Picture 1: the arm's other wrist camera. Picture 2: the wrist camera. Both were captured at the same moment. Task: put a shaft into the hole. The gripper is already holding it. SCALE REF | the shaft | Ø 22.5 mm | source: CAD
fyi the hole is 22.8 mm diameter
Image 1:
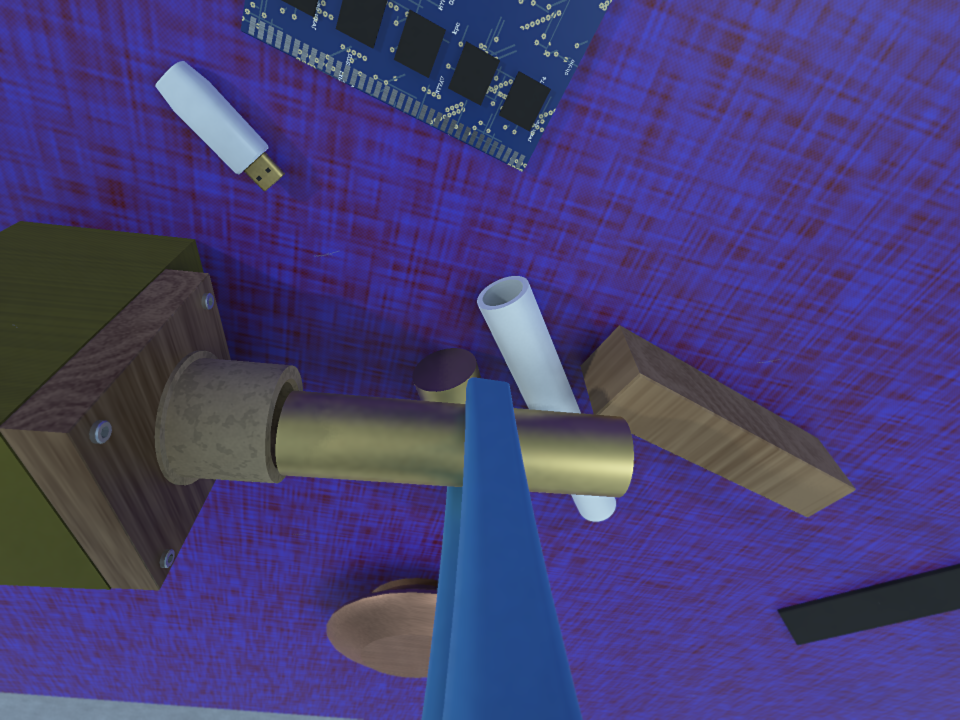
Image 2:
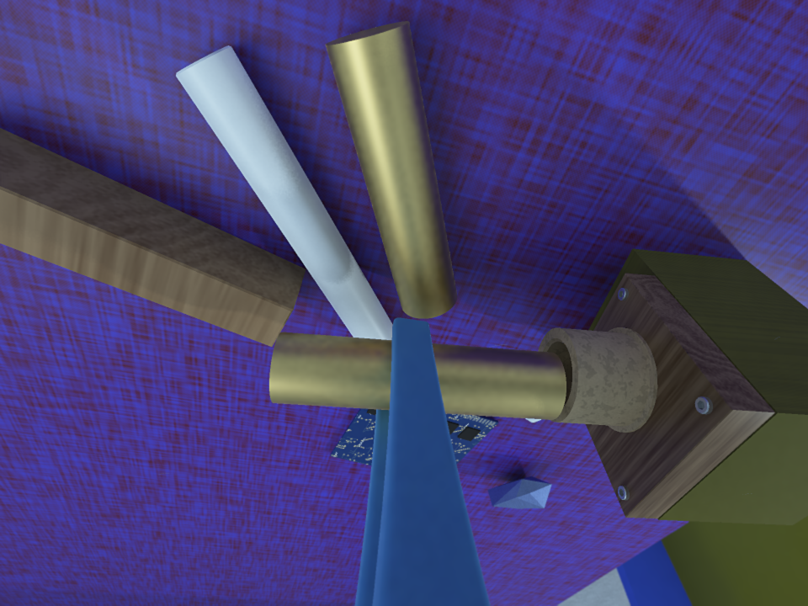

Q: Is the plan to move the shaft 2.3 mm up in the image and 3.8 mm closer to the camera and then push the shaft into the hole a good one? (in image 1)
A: No. That move goes the wrong way. Shift the shaft 2.3 mm up in the image and 3.8 mm farther from the camera. Then push it straight in.

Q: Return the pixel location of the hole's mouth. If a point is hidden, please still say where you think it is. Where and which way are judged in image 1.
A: (286, 423)

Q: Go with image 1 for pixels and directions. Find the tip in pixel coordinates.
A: (290, 432)

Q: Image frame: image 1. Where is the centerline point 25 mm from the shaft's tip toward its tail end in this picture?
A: (384, 439)

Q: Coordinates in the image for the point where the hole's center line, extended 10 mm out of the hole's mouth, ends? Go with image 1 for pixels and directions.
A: (323, 426)

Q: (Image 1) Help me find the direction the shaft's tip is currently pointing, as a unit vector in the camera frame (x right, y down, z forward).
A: [-0.99, -0.09, -0.08]

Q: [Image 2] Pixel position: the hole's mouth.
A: (554, 374)

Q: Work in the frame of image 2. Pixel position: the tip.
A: (550, 385)

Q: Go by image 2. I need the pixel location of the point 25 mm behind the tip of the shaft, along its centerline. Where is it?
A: (478, 380)

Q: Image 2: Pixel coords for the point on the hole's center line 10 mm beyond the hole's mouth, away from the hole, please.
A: (526, 372)

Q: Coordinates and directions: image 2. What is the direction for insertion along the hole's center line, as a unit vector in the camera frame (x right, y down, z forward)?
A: [0.99, 0.08, 0.09]

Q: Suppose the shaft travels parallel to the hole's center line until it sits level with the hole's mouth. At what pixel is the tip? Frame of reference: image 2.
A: (556, 386)

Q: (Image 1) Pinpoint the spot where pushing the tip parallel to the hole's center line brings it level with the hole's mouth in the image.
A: (281, 431)
